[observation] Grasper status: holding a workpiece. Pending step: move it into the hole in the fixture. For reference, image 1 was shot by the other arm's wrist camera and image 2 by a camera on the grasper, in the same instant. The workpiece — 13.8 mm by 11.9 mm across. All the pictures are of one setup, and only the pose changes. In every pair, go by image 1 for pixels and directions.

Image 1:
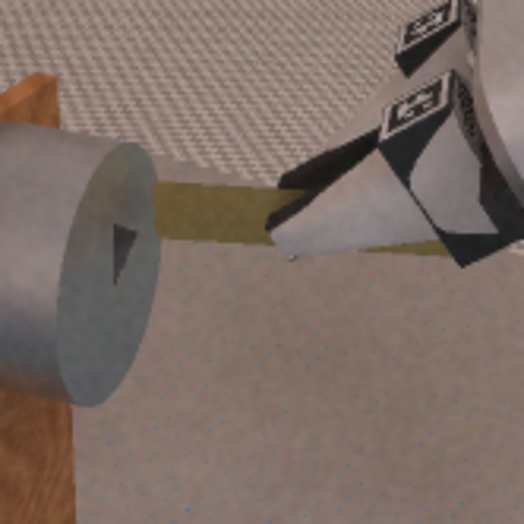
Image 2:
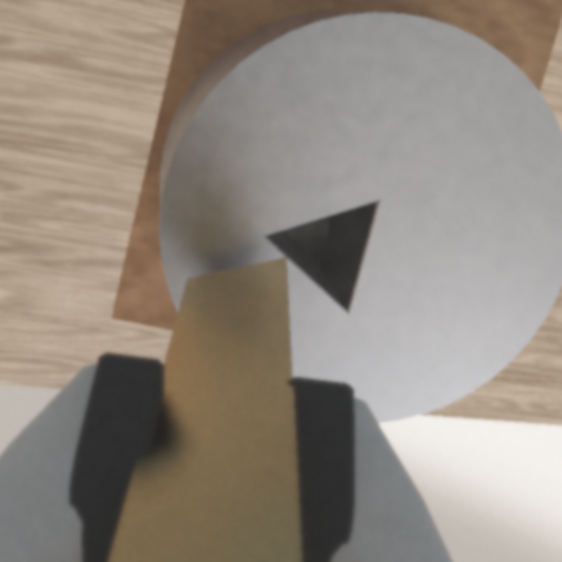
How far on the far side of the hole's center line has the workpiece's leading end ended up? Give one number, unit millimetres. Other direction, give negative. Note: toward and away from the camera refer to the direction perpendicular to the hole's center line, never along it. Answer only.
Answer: 7

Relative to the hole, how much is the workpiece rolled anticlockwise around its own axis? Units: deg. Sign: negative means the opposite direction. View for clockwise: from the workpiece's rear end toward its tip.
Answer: -3

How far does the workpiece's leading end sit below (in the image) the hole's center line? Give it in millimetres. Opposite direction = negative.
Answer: -12

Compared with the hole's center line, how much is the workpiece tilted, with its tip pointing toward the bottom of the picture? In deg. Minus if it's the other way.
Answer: 7
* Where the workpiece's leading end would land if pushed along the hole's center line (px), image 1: [141, 200]
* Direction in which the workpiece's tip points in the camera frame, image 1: [-1.00, -0.07, 0.06]

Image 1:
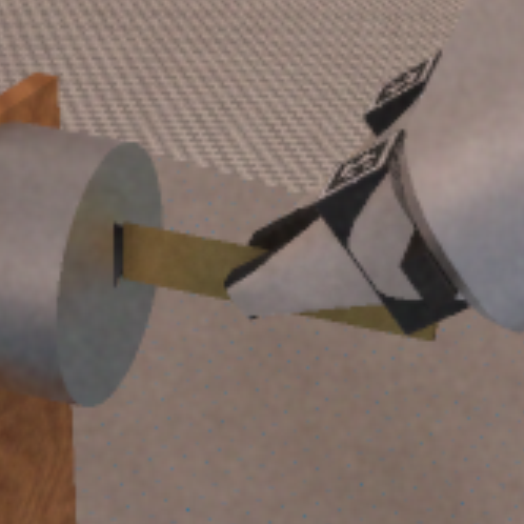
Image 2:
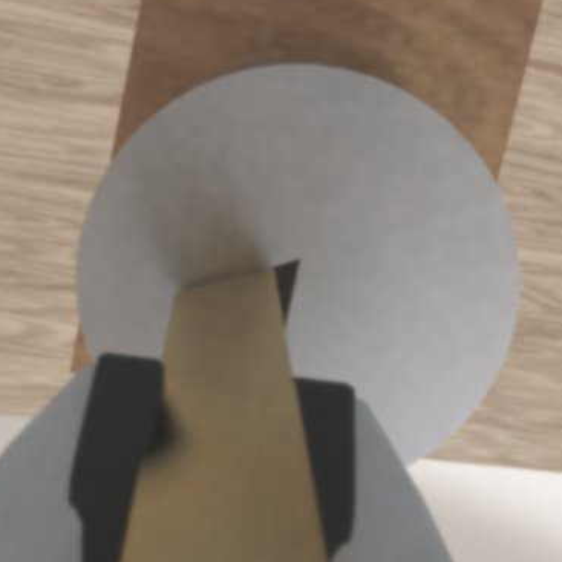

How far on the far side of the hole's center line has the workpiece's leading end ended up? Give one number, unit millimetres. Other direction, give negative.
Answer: 3

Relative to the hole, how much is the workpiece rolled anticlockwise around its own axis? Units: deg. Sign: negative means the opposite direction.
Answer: -4

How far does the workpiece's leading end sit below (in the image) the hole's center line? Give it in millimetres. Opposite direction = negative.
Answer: -1

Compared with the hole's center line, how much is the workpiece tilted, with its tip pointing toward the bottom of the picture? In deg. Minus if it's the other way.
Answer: 0
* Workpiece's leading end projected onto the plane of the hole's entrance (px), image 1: [127, 244]
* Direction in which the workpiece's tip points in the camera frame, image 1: [-0.96, -0.21, 0.17]

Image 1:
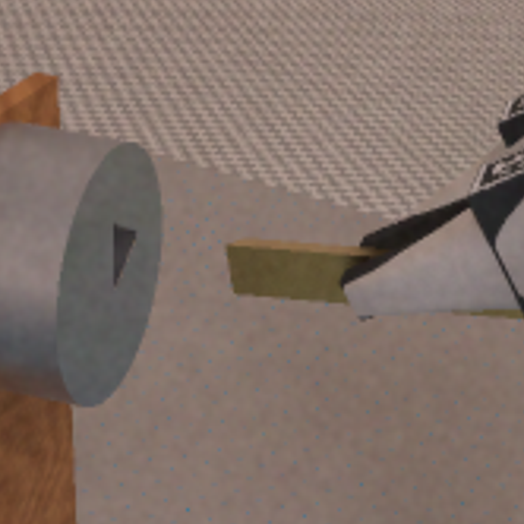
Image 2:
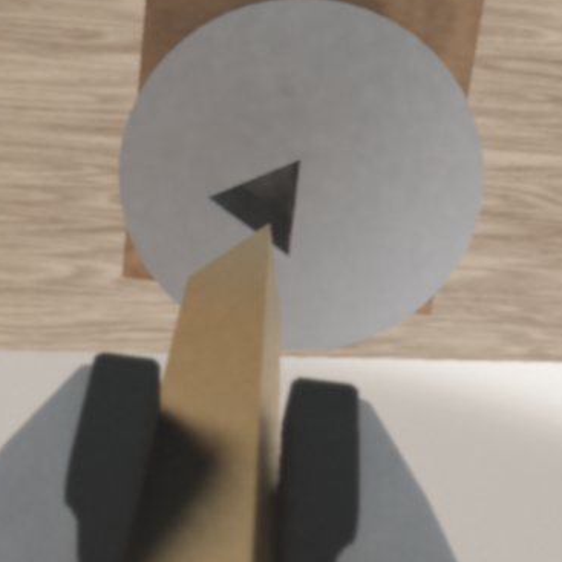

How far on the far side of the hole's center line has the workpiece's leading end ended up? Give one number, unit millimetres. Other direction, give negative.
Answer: 1

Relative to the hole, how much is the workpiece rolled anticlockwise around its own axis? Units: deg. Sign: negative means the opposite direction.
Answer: 13

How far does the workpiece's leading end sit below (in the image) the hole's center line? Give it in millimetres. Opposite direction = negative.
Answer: -2

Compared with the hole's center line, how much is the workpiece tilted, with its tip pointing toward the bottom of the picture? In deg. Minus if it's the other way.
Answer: 6
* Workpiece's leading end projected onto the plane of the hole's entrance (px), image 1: [126, 238]
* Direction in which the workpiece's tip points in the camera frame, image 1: [-0.98, -0.10, 0.18]
